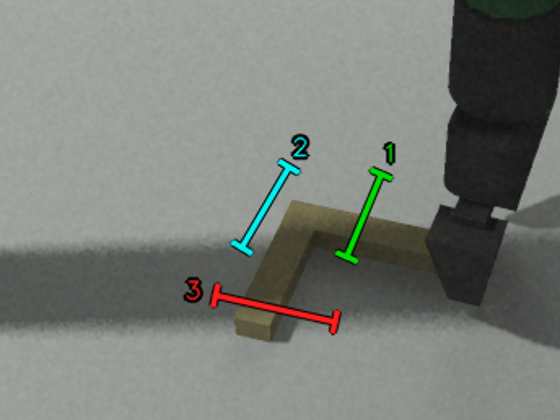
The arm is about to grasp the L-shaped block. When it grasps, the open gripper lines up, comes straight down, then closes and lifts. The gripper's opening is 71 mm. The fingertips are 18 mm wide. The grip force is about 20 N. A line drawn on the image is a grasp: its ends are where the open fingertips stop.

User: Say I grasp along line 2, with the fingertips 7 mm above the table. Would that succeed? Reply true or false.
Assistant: false
